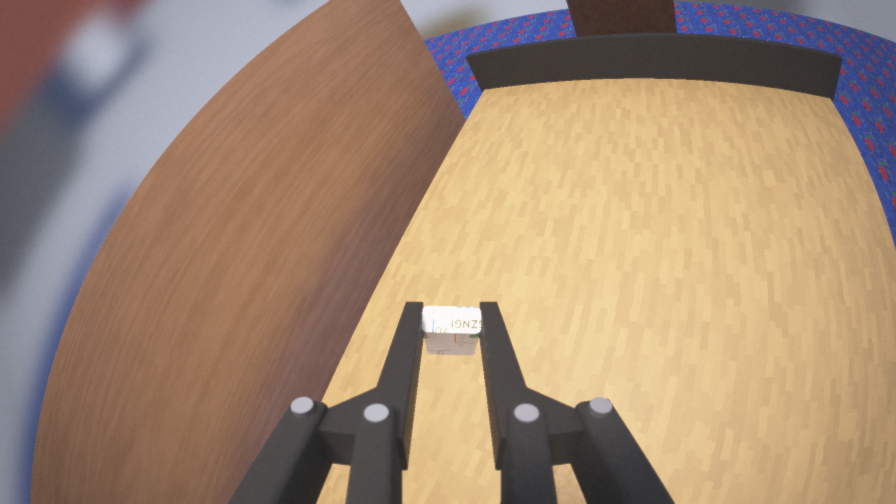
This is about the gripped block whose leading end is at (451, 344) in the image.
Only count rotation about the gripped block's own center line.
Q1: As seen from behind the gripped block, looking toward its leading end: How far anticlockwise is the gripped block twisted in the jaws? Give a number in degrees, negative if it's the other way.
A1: -2
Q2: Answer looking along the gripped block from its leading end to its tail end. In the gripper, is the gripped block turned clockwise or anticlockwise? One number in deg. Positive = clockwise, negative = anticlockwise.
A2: -2
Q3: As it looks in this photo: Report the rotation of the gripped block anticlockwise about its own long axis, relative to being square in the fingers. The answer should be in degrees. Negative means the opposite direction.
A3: -2
